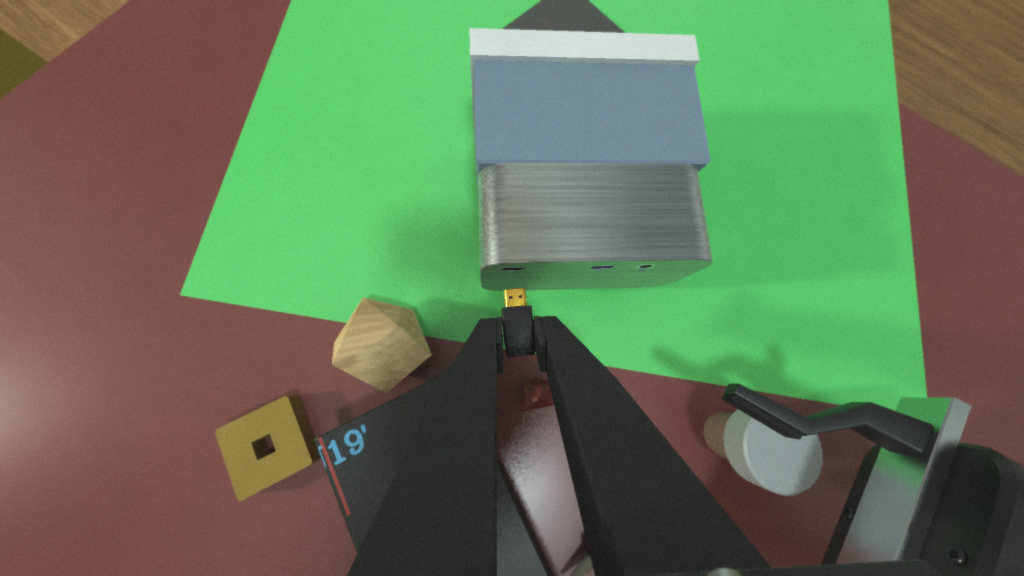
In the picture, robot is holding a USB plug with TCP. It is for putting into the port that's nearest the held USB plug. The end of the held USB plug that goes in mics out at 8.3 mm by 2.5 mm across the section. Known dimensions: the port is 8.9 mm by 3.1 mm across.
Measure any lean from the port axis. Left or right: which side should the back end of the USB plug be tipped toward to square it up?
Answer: Left
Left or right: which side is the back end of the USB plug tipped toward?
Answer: Right
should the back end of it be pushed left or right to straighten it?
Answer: left
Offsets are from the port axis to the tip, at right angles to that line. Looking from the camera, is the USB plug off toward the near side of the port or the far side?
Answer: Far side
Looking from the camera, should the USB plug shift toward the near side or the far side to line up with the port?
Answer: Near side
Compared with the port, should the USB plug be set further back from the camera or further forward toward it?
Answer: Further forward
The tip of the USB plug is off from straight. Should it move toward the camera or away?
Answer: away
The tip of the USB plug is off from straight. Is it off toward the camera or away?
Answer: toward
